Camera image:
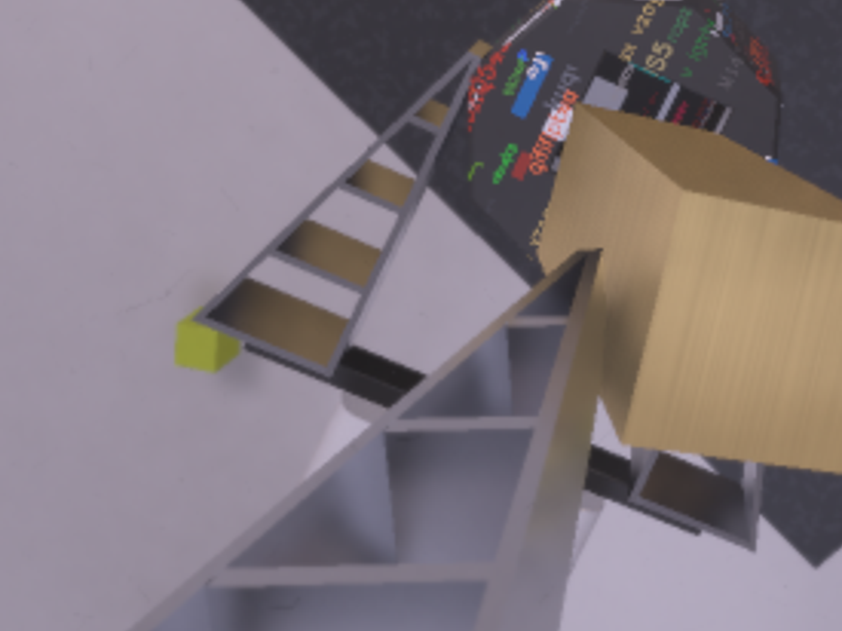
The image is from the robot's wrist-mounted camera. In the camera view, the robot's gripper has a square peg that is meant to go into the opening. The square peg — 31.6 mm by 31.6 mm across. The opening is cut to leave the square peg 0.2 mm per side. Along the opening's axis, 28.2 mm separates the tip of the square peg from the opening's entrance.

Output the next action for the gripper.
Tilt the square peg's rear end 13.5 degrees left and 15.9 degrees away from the camera, pivoting on its tip. Roll it 9.6 degrees clockwise, as seen from its rear end. Then push it straight in.
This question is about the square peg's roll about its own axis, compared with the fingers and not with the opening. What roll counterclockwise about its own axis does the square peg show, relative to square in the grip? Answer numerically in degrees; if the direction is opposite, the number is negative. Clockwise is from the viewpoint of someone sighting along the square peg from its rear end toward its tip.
-15.9
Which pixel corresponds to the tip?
x=629, y=191
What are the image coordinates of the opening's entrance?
x=640, y=140
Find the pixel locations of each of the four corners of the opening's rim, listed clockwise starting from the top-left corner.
x=606, y=53, x=731, y=110, x=673, y=224, x=550, y=170
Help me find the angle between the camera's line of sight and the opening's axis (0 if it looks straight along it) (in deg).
22.4 degrees
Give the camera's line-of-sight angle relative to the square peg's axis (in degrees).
16.3 degrees
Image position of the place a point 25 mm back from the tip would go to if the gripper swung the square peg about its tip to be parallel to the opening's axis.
x=617, y=249
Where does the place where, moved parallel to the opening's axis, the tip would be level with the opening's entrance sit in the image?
x=640, y=140
